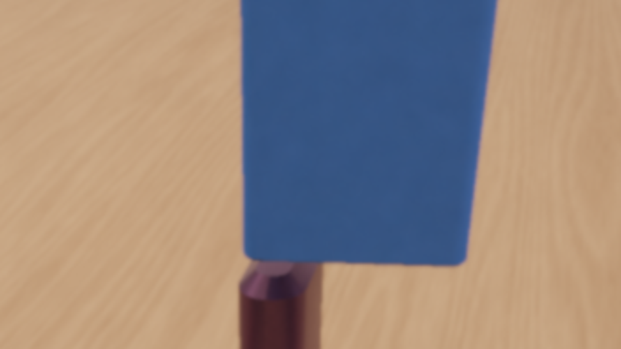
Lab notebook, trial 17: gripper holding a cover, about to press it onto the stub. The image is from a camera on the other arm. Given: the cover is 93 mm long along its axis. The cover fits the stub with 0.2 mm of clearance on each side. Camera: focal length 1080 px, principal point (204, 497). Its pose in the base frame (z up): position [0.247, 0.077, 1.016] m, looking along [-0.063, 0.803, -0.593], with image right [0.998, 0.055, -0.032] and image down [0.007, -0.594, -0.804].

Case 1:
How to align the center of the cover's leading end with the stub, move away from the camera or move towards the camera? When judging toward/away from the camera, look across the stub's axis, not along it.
away
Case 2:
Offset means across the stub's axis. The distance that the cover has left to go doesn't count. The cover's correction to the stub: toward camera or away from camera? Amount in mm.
Away from camera, 4.5 mm.
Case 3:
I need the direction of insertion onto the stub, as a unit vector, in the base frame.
[0.00, 0.00, -1.00]
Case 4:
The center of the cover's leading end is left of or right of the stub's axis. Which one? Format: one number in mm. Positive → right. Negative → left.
7.0
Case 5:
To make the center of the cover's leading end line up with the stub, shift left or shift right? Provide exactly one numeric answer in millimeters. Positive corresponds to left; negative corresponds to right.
7.0
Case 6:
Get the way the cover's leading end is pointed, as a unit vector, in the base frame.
[0.00, 0.00, -1.00]
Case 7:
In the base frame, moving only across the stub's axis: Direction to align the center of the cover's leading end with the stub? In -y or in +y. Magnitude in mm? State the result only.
+y, 4.8 mm
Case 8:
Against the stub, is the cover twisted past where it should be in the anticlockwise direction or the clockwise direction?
anticlockwise
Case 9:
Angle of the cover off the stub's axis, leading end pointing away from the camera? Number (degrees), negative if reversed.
0
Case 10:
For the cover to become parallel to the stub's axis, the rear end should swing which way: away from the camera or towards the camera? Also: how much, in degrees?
0°
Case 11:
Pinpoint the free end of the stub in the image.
(282, 249)
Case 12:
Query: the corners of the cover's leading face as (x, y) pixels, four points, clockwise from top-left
(271, 151), (453, 155), (467, 269), (241, 262)
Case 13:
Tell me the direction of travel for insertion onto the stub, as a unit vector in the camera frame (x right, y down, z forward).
[0.03, 0.80, 0.59]
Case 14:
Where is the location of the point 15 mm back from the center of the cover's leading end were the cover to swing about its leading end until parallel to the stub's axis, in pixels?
(367, 29)
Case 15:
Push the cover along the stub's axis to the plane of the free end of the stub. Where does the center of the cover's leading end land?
(354, 270)
